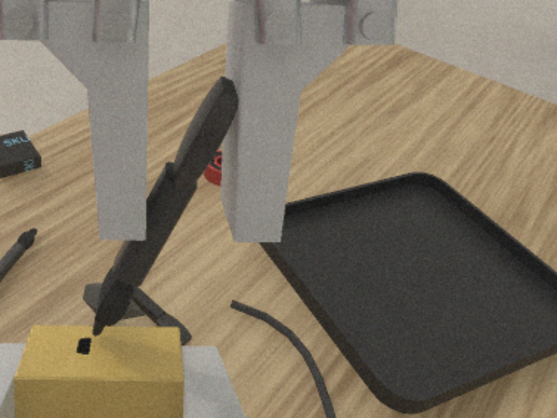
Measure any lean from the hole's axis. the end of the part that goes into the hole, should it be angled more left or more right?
right
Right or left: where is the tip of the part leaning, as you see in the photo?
left
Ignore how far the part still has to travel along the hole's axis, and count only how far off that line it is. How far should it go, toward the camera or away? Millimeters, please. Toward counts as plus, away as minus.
+2.9 mm
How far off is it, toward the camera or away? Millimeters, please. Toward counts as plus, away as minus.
-2.9 mm
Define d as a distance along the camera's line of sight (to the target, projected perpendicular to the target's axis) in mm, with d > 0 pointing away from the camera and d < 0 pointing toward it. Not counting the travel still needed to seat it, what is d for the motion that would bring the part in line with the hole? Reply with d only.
-2.9
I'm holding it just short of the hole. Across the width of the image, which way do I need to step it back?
To the left.
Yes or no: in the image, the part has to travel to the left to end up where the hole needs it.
Yes
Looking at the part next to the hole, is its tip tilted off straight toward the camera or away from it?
Its tip is tilted off away from the camera.
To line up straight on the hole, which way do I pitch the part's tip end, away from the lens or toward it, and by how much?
Toward the lens, 16°
